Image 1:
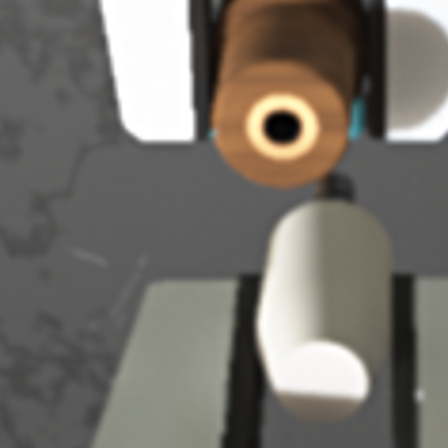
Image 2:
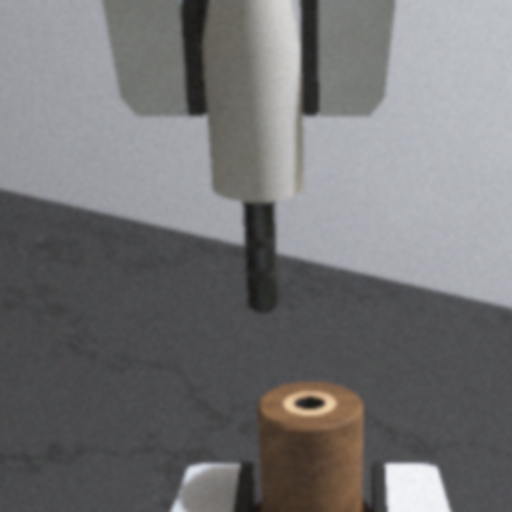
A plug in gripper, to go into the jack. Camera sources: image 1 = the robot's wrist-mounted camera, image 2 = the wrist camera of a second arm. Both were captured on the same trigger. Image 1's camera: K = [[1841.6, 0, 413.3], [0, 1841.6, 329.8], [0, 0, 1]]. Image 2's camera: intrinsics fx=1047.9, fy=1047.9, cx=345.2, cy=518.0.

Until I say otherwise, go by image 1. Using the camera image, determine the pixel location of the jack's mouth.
(282, 127)
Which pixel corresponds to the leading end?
(335, 189)
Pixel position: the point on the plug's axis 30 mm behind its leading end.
(323, 351)
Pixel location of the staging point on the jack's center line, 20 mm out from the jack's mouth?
(271, 230)
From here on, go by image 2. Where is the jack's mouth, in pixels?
(309, 403)
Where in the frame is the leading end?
(263, 308)
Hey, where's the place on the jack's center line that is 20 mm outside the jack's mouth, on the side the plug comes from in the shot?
(306, 237)
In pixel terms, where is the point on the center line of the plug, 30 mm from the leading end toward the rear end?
(251, 20)
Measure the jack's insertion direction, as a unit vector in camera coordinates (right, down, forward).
[0.00, 0.84, 0.54]
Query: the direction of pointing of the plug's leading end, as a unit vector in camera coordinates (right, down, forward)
[-0.01, 0.80, 0.60]
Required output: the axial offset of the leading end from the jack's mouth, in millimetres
11.6 mm
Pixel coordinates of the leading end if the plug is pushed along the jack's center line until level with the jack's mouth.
(267, 401)
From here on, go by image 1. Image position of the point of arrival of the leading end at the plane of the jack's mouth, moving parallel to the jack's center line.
(338, 131)
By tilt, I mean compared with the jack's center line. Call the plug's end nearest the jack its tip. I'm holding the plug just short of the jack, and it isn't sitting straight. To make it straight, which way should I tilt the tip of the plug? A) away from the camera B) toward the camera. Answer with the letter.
B
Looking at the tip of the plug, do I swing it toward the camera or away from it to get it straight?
Toward
